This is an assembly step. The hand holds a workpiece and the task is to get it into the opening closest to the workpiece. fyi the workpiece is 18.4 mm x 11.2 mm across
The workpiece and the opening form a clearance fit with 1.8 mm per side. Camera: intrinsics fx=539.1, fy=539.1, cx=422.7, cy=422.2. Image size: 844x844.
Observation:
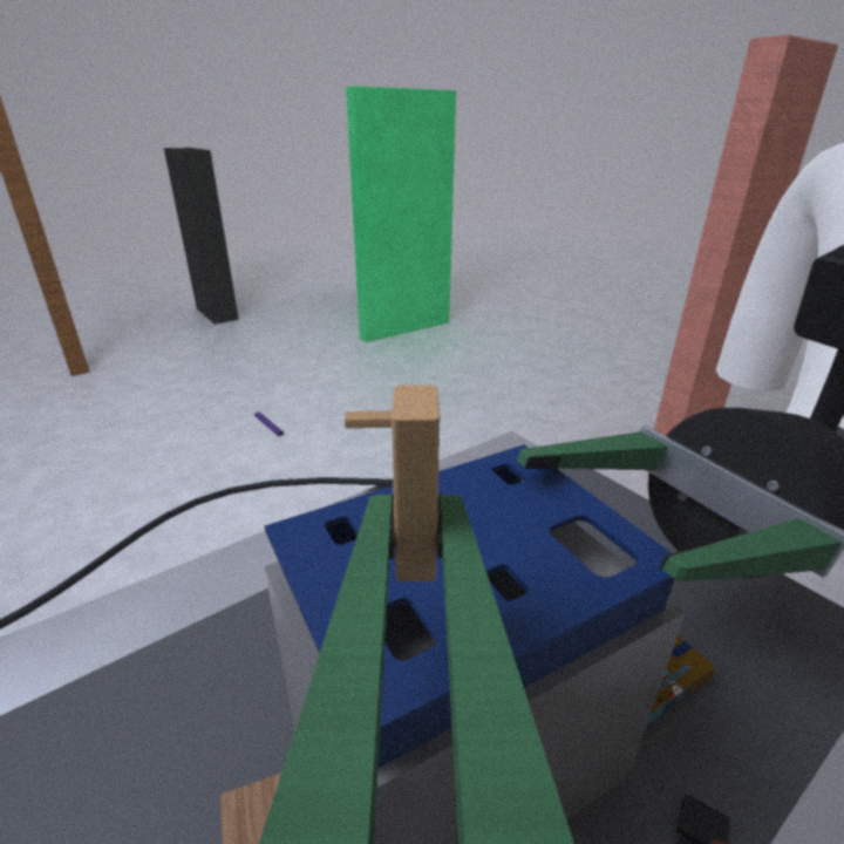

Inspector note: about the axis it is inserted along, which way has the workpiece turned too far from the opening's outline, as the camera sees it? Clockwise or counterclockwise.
clockwise
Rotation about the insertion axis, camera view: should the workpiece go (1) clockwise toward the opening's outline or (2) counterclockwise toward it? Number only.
2
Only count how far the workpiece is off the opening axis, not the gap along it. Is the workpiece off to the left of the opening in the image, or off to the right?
It's off to the right.
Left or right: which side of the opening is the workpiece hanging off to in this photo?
right
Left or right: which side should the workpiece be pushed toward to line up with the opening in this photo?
left
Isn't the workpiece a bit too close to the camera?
No
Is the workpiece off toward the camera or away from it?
away
